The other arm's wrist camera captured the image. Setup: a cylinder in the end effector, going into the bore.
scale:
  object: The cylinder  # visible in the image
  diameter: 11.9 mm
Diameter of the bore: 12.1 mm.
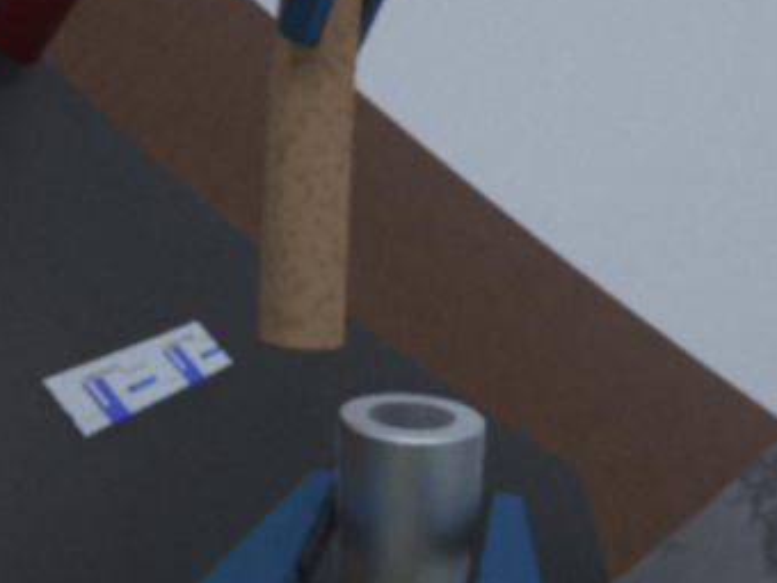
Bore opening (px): (411, 415)
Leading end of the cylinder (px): (301, 344)
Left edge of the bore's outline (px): (366, 412)
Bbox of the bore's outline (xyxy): [366, 401, 456, 430]
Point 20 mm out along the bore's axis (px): (419, 273)
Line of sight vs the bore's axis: 71°
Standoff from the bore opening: 8 mm
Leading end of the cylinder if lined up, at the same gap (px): (414, 362)
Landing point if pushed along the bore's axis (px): (299, 395)

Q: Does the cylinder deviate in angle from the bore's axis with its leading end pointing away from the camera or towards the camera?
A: Towards

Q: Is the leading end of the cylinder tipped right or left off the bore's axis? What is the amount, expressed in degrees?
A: Right, 1°

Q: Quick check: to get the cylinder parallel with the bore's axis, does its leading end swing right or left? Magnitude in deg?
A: Left, 1°

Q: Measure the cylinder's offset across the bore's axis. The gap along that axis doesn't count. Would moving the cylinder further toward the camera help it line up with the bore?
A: Yes

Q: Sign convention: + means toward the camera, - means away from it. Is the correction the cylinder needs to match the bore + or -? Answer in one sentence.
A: The correction is +.
